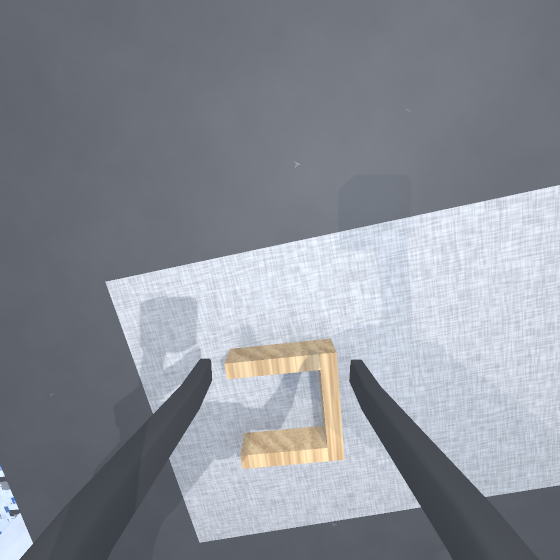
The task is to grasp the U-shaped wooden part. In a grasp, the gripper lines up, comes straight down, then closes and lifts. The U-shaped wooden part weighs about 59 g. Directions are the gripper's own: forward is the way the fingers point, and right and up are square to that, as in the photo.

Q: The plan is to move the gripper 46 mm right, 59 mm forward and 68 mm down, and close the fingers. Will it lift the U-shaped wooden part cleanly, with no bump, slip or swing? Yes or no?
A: Yes
